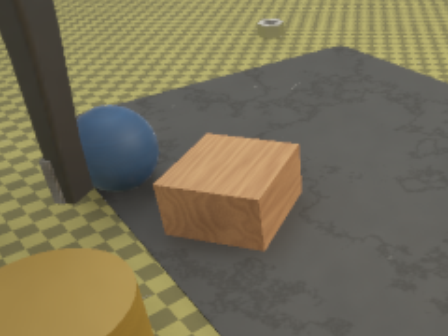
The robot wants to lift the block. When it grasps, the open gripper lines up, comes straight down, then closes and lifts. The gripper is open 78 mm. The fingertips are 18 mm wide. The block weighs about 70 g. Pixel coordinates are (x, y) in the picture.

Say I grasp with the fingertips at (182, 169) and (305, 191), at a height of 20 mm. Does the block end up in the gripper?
Yes.
